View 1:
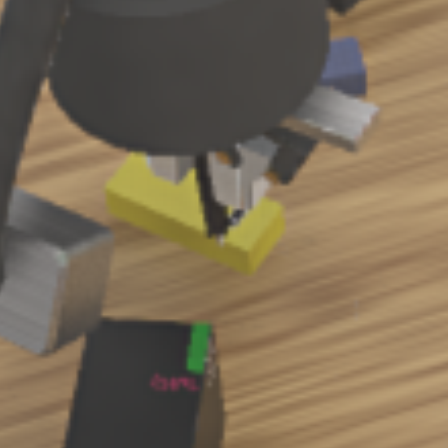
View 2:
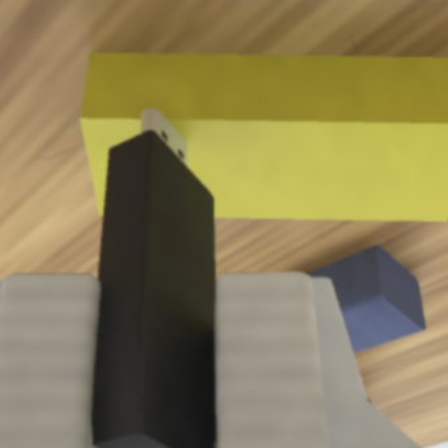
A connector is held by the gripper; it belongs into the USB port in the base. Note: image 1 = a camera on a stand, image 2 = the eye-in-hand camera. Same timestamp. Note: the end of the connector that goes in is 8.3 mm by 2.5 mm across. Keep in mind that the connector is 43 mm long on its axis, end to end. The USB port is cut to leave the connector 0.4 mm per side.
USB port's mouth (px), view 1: (237, 215)
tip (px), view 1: (220, 234)
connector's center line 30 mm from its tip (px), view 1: (208, 167)
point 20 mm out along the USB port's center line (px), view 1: (232, 170)
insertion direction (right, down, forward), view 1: [0.05, 0.61, 0.79]
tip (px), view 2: (164, 129)
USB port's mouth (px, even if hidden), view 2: (164, 173)
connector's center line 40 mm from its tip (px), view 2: (155, 432)
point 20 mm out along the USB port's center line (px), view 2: (156, 300)
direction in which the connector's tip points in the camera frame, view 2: [-0.01, -0.84, 0.54]
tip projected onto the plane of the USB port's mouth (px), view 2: (165, 128)
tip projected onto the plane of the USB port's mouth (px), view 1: (220, 234)
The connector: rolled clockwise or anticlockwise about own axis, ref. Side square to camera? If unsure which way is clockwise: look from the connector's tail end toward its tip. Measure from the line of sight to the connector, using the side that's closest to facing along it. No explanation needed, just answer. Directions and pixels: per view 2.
anticlockwise
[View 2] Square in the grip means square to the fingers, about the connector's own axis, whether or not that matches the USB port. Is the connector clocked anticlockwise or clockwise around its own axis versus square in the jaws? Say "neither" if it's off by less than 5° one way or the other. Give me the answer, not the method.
anticlockwise
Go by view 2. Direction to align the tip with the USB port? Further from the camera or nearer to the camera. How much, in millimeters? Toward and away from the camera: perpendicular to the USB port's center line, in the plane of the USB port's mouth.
further, 8.5 mm
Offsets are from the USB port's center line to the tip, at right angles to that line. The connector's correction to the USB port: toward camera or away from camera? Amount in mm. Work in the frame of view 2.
Away from camera, 8.5 mm.
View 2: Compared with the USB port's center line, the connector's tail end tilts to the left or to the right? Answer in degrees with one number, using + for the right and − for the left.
1
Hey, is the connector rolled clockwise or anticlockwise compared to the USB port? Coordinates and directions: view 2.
anticlockwise
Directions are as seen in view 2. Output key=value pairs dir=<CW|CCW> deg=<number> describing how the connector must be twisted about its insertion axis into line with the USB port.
dir=CW deg=31
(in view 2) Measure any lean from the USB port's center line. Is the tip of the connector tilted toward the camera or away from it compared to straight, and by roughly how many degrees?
Away from the camera, 2°
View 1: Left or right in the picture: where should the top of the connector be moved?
Right
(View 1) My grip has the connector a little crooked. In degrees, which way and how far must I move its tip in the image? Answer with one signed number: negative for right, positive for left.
2°
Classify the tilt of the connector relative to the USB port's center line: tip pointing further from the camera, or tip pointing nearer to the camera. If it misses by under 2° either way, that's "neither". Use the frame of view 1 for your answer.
neither
